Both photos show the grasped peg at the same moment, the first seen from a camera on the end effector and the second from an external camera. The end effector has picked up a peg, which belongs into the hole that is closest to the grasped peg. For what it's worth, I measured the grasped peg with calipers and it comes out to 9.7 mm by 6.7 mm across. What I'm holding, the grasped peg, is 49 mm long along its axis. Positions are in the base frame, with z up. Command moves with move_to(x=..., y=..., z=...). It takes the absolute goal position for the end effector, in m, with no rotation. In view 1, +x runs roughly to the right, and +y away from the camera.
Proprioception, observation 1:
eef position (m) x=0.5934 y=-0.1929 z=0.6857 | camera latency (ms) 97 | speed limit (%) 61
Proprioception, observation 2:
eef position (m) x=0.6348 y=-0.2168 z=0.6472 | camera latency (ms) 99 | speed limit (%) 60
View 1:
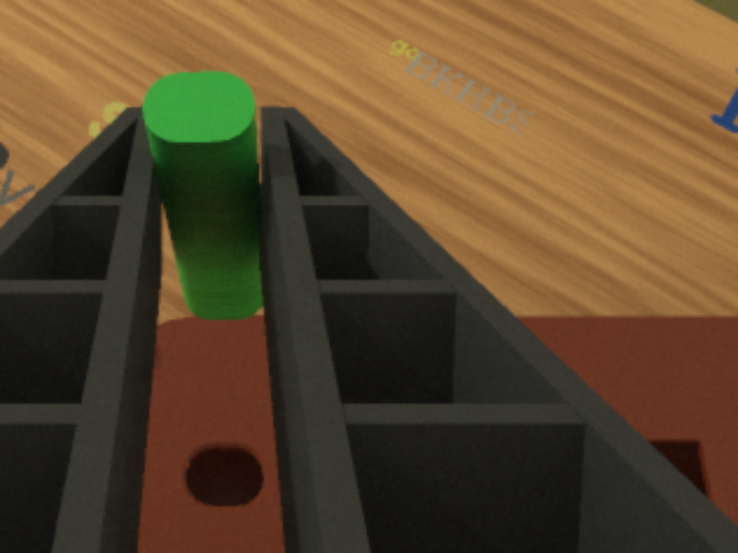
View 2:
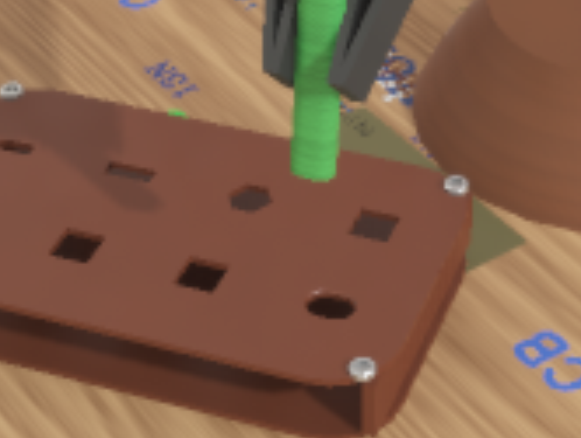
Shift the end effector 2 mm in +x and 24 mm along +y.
move_to(x=0.6368, y=-0.1928, z=0.6472)
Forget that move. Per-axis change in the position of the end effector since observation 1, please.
x=0.0414 y=-0.0239 z=-0.0385
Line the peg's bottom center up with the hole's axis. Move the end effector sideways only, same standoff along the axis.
move_to(x=0.6352, y=-0.2257, z=0.6472)
